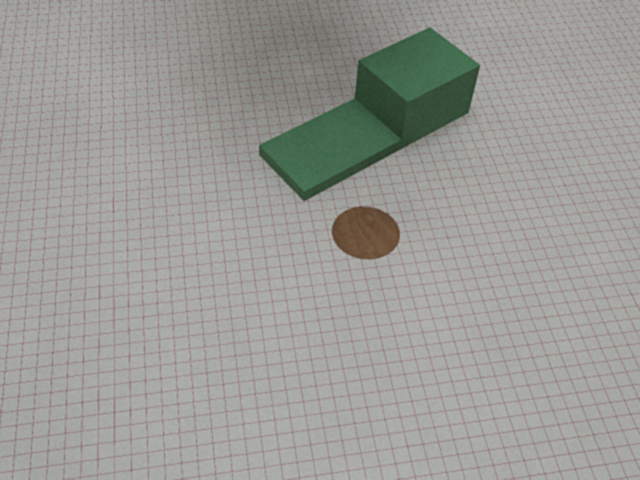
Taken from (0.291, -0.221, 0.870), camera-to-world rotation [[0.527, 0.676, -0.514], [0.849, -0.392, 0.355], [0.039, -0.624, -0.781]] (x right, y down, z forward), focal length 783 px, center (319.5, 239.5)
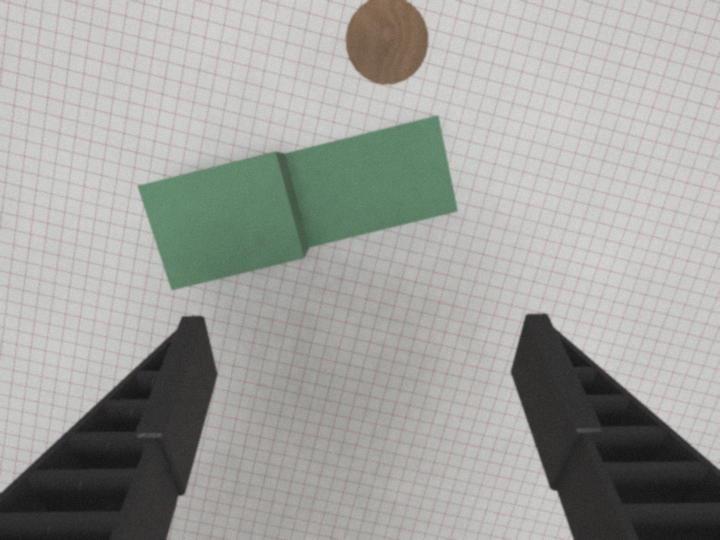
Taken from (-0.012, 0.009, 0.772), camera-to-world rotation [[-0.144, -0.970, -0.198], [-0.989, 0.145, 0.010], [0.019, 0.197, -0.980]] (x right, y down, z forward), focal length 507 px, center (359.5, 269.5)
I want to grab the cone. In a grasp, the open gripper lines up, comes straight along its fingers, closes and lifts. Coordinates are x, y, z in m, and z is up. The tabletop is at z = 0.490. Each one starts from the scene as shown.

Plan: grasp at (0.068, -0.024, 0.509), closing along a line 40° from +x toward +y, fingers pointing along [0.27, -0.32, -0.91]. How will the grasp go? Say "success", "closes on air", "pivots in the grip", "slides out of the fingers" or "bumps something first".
closes on air

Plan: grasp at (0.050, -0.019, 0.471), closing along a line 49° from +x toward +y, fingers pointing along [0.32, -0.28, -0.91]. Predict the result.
A finger hits the stepped block on the way in.
